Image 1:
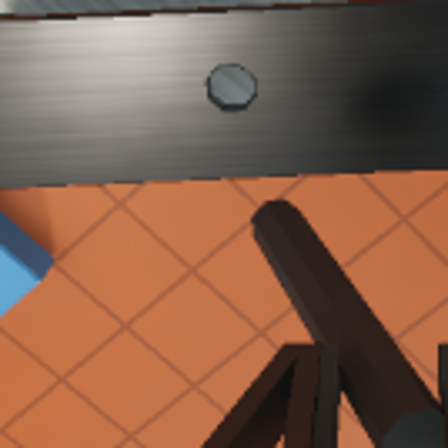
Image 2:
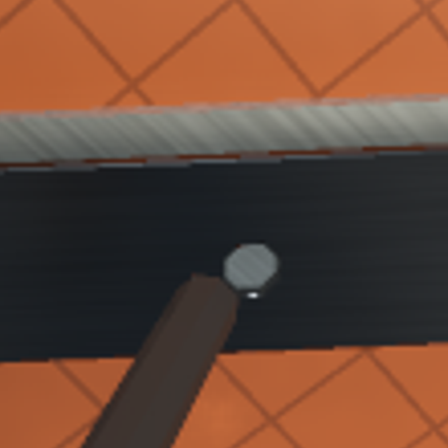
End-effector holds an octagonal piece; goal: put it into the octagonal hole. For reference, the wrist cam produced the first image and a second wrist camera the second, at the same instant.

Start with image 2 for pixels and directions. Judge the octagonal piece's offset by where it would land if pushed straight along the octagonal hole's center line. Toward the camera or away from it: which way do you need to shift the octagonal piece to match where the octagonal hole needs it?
Away

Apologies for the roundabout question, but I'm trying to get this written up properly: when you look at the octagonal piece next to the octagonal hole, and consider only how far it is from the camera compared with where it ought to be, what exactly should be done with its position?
Move it farther from the camera

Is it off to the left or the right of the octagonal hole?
left

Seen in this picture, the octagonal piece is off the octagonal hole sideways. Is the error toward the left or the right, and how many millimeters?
Toward the left, 6 mm

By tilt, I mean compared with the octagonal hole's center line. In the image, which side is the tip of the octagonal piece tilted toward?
Right

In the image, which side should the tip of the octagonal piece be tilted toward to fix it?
Left
